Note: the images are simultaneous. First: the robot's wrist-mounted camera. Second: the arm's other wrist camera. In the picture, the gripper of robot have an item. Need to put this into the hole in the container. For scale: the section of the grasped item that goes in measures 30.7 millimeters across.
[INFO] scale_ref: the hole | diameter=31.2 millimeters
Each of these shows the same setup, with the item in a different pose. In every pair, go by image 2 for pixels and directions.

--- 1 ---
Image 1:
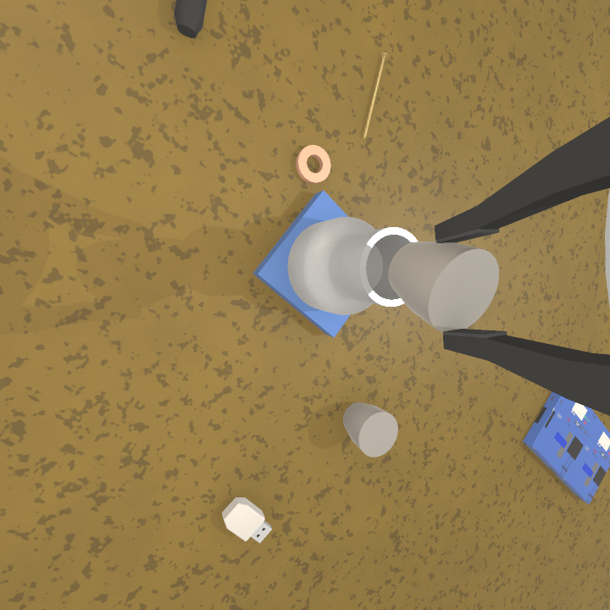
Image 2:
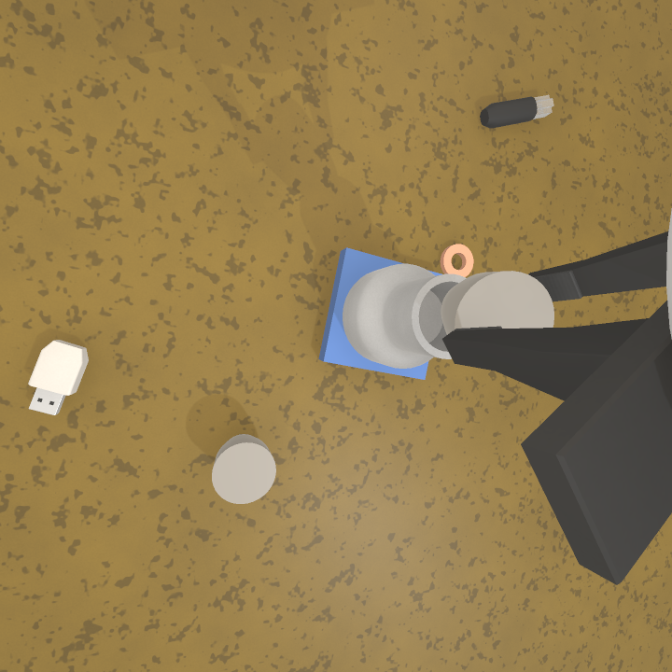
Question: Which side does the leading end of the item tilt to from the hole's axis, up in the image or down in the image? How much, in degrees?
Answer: up, 8.4°

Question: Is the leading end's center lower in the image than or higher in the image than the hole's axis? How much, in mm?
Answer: higher, 2.9 mm

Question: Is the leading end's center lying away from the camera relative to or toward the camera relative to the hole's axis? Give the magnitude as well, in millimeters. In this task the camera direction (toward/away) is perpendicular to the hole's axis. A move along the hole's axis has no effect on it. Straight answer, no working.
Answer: toward, 1.6 mm

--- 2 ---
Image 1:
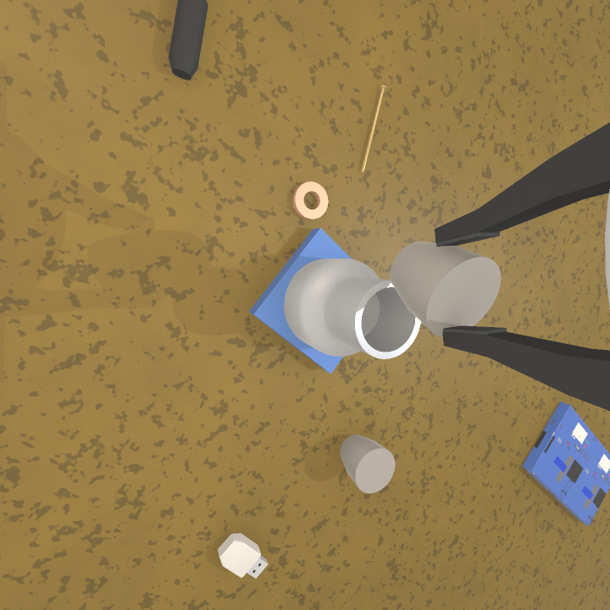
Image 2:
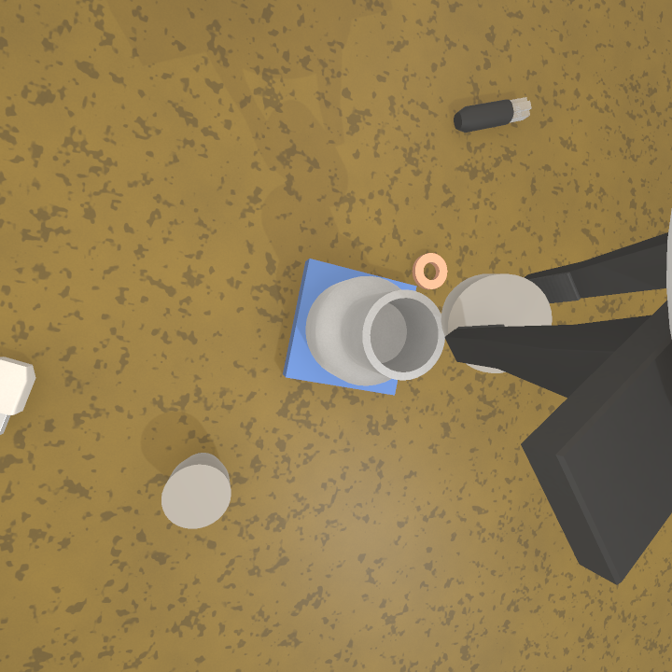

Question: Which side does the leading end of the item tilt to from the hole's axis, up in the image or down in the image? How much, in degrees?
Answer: up, 10.7°

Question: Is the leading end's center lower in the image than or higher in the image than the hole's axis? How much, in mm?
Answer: higher, 11.0 mm

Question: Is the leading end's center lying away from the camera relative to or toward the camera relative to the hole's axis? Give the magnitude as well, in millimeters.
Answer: away, 22.6 mm

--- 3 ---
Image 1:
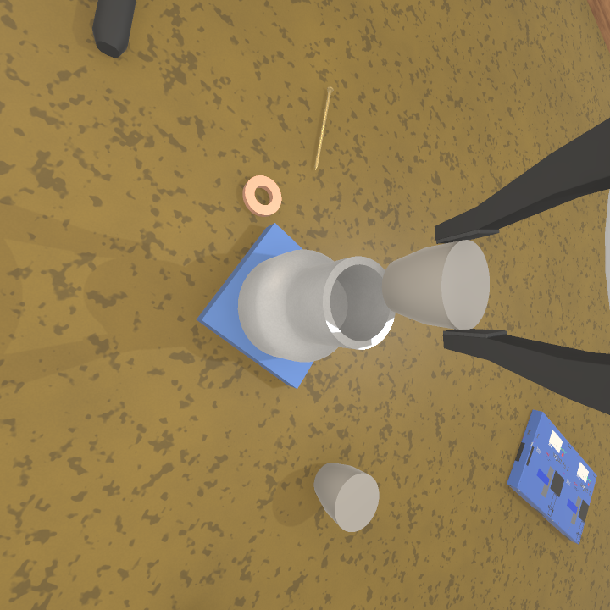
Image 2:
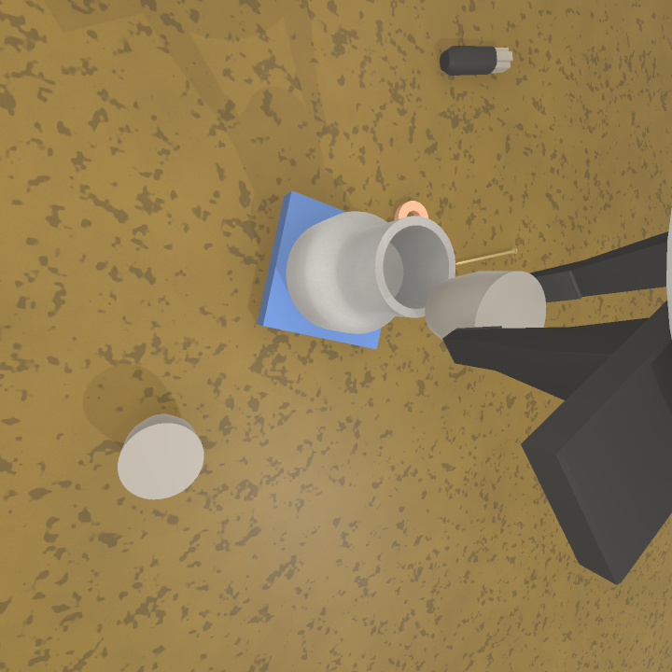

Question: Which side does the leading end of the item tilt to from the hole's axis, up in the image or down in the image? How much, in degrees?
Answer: up, 6.6°

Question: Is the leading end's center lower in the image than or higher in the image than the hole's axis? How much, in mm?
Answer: lower, 15.9 mm

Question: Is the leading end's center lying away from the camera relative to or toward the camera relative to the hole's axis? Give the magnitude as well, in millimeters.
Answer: away, 14.0 mm

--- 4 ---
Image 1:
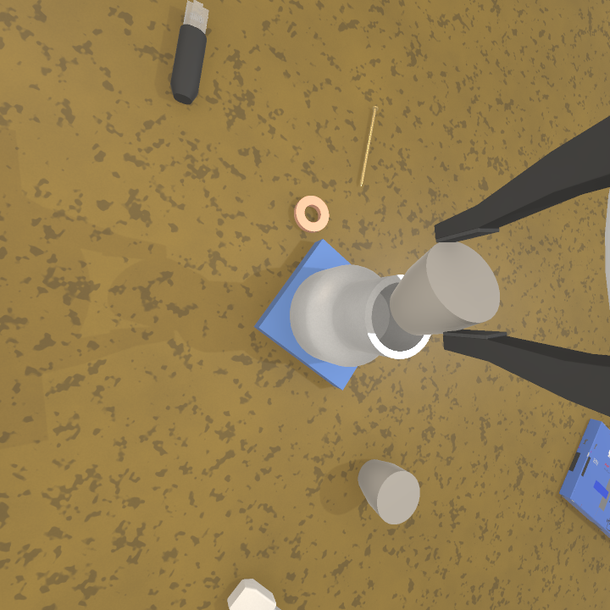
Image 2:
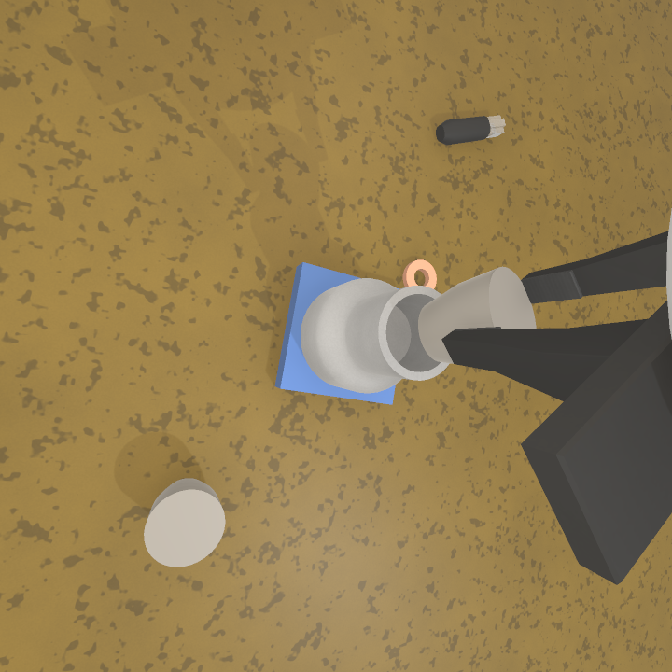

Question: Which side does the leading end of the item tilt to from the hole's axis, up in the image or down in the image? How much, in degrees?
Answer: down, 8.4°

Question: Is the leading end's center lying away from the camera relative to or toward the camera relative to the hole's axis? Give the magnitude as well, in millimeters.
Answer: away, 3.4 mm

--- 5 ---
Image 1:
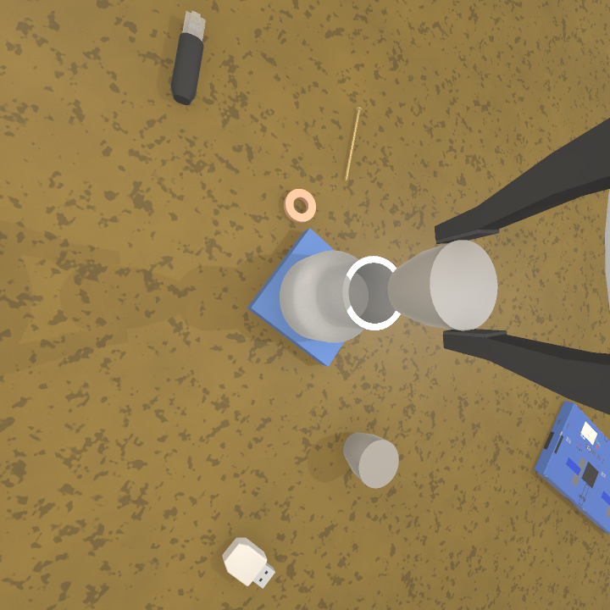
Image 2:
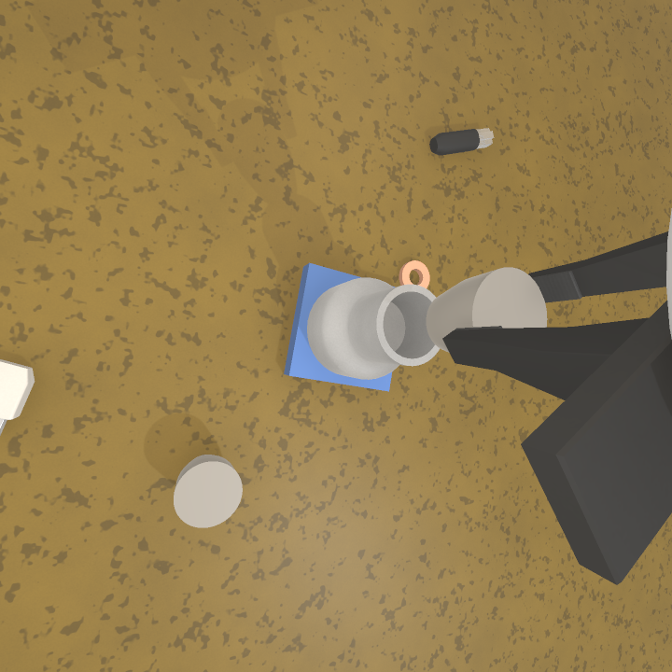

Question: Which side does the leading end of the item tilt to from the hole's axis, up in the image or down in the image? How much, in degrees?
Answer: 0.0°

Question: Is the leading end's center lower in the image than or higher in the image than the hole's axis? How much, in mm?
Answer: 0.0 mm

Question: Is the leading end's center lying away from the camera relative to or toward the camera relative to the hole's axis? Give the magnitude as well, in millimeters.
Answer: 0.0 mm
